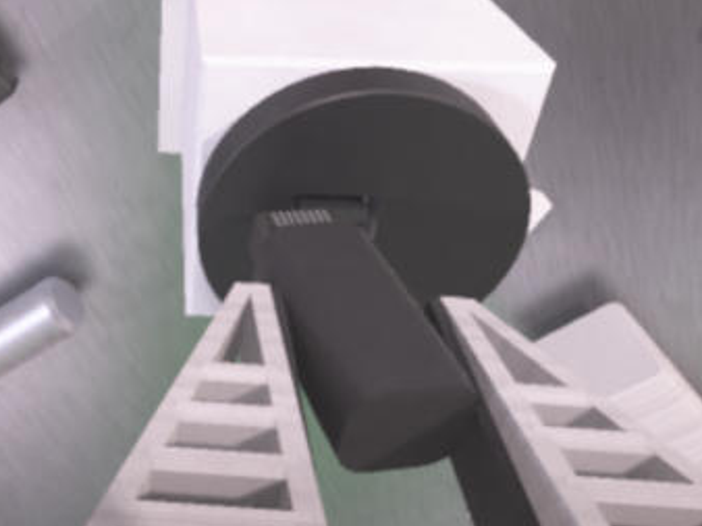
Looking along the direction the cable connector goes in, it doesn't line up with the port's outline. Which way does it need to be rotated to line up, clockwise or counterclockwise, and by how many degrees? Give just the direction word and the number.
counterclockwise 3

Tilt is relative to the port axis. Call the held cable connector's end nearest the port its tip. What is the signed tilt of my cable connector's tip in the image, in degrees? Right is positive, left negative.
-11°

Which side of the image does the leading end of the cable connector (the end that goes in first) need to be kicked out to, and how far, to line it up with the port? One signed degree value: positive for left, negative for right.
-11°

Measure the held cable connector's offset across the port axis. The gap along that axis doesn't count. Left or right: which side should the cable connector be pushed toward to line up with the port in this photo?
right
